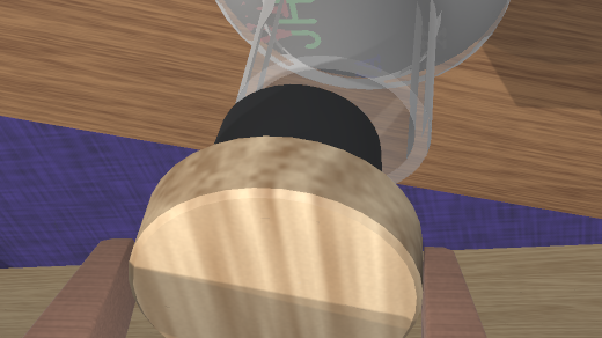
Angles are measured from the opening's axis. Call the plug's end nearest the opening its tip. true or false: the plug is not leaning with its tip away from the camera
false

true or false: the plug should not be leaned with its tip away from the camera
true

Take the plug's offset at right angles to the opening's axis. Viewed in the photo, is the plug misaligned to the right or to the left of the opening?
Left

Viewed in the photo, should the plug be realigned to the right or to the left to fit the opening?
Right

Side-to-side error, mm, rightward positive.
-5.6 mm

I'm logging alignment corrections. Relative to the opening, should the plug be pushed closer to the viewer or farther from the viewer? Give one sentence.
It should be pushed farther from the viewer.

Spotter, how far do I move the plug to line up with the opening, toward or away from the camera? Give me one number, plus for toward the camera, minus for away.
-3.5 mm
